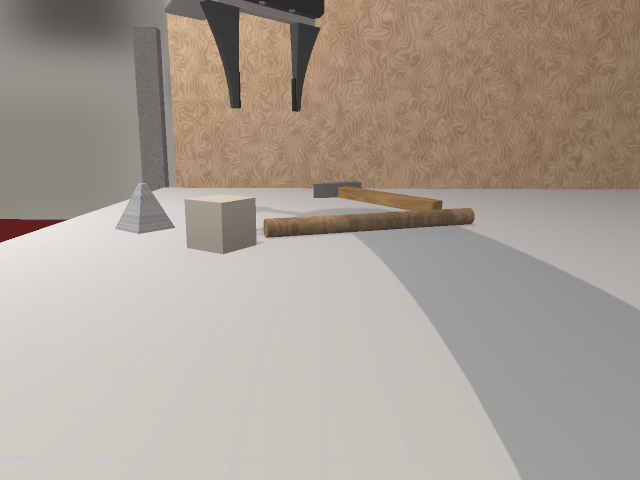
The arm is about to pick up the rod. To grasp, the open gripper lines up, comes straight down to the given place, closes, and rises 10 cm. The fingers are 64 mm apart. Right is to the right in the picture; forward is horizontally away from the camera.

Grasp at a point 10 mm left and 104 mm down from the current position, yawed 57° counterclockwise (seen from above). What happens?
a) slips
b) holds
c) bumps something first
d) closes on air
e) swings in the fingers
d
